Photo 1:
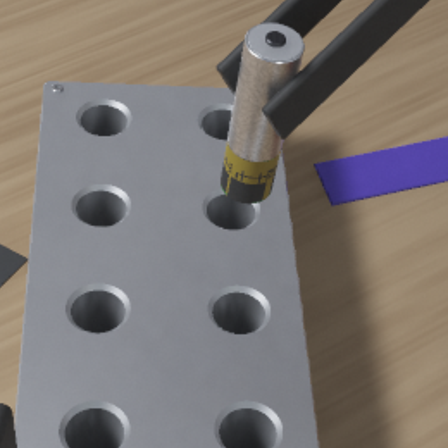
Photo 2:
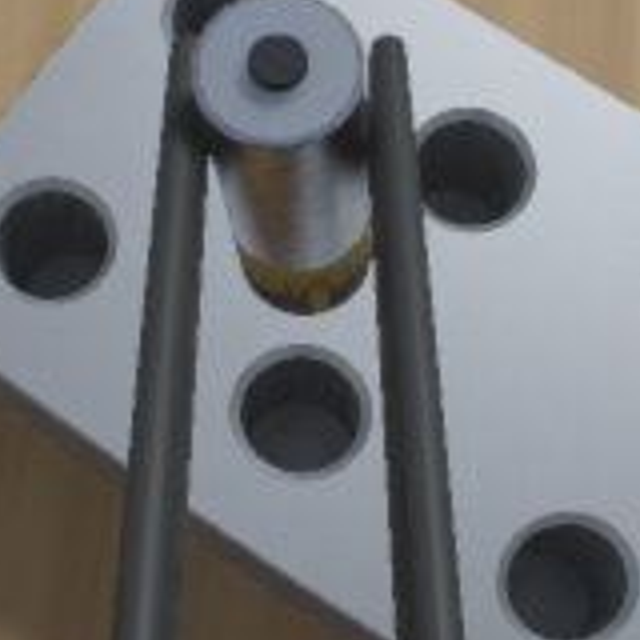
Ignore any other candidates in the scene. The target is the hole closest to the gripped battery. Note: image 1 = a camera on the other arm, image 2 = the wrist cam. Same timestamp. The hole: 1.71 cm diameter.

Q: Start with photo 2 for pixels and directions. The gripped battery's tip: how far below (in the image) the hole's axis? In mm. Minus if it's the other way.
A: -4.8
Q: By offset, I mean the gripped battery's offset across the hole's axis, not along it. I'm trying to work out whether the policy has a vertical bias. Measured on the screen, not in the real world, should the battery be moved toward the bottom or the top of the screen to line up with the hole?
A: Bottom
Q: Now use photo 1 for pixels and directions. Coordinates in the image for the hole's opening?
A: (239, 310)
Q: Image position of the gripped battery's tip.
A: (246, 185)
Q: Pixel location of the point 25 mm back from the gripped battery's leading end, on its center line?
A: (259, 118)
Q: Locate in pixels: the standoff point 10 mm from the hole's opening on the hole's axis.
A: (242, 290)
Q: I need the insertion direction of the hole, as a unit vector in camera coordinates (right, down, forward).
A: [-0.11, 0.63, 0.77]
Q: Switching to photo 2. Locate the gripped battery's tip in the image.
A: (305, 253)
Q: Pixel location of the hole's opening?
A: (300, 412)
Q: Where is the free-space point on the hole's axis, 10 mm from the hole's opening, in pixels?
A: (301, 396)
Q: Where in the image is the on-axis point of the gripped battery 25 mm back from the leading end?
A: (294, 173)
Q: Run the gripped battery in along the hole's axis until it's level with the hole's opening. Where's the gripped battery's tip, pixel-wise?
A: (301, 379)
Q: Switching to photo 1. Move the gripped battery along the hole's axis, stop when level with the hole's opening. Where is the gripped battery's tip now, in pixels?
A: (227, 316)
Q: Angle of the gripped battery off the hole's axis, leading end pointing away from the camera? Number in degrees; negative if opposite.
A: 2
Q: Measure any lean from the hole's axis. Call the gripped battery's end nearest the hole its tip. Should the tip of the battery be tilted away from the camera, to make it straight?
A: No
